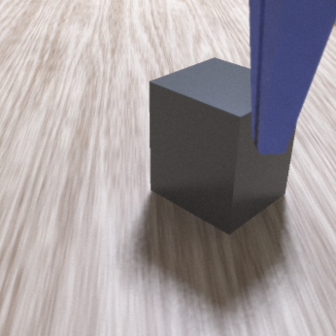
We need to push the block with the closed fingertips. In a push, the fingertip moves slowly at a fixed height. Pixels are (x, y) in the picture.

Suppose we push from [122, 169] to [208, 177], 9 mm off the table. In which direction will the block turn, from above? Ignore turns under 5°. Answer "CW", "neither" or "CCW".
CCW
